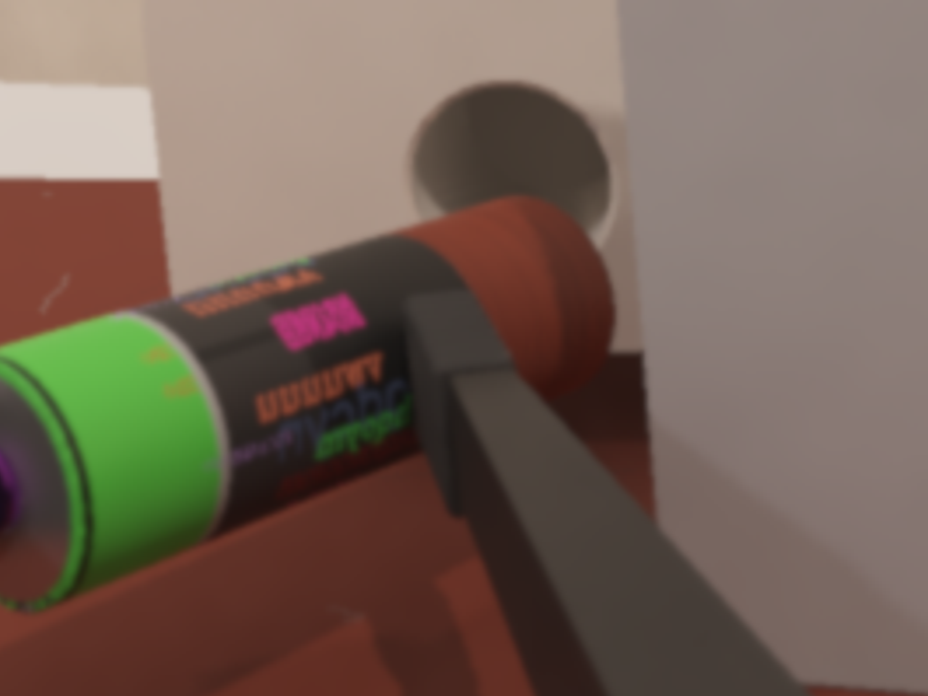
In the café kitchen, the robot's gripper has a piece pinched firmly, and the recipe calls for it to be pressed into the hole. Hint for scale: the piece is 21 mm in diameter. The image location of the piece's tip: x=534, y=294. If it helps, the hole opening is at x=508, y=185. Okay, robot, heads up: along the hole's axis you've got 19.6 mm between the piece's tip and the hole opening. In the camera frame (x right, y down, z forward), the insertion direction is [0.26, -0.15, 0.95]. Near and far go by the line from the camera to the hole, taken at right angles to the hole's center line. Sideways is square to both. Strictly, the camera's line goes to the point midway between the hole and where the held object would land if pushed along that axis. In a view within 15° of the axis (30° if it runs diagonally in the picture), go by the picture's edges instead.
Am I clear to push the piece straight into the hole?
Not yet. Tilt the piece's tail end 28° right and 14° towards the camera, pivoting on its tip. Shift the piece 7.6 mm left and 3.8 mm towards the camera. Then guide it straight in.
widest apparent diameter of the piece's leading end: 205 px
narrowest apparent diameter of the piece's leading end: 152 px
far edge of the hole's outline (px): x=467, y=271
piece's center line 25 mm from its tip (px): x=372, y=352
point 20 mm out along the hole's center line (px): x=483, y=231
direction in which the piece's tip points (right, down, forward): [0.72, -0.12, 0.68]
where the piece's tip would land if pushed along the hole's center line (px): x=555, y=244
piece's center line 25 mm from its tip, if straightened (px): x=502, y=372
